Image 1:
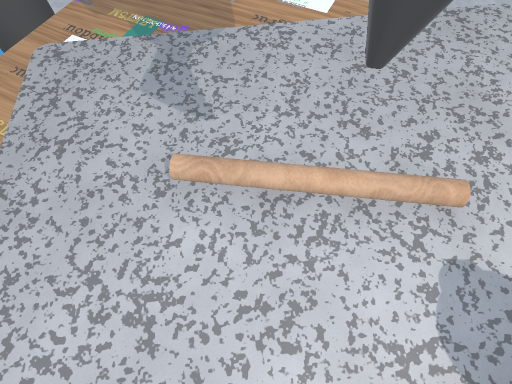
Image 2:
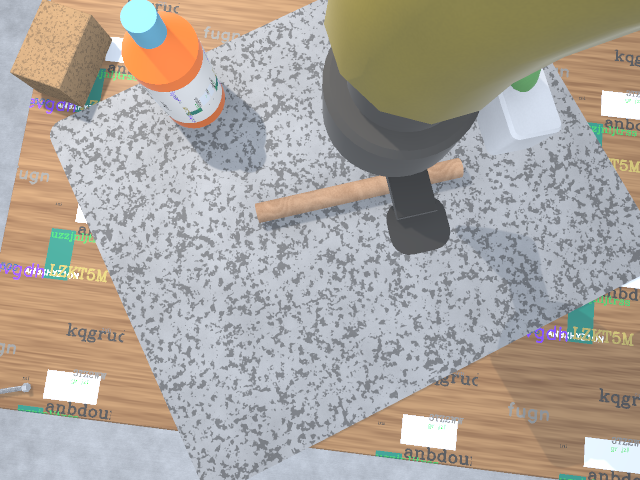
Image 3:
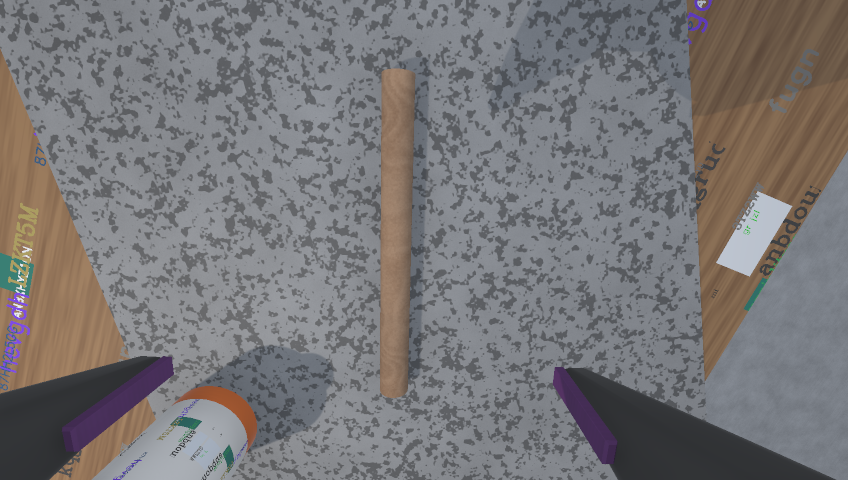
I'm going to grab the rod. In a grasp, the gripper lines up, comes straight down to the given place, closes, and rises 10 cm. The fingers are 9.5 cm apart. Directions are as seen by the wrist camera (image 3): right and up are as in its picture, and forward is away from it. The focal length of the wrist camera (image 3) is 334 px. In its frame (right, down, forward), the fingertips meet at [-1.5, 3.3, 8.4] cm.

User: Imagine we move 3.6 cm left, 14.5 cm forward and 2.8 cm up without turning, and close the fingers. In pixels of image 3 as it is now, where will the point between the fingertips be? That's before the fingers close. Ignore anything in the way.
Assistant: [350, 247]

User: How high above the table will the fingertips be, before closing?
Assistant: 0.8 cm

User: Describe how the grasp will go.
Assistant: It's held firmly, and lifts cleanly.

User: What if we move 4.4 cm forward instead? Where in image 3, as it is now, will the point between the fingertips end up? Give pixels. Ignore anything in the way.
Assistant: [385, 325]

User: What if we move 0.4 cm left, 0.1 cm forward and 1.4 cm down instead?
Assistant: [348, 424]

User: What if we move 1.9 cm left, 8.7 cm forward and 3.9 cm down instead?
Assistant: [358, 380]
